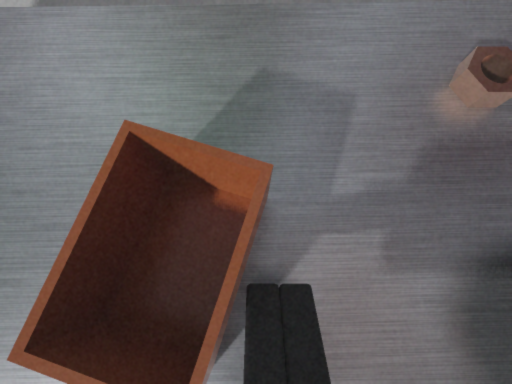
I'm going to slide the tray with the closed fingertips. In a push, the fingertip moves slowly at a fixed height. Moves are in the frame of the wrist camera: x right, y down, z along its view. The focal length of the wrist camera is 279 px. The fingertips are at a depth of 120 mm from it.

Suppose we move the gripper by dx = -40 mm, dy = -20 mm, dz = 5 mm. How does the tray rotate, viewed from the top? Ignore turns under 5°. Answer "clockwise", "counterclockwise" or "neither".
counterclockwise

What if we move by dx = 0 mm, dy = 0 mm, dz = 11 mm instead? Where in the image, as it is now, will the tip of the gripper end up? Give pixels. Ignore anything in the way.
(276, 283)

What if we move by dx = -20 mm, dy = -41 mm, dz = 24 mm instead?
(235, 196)
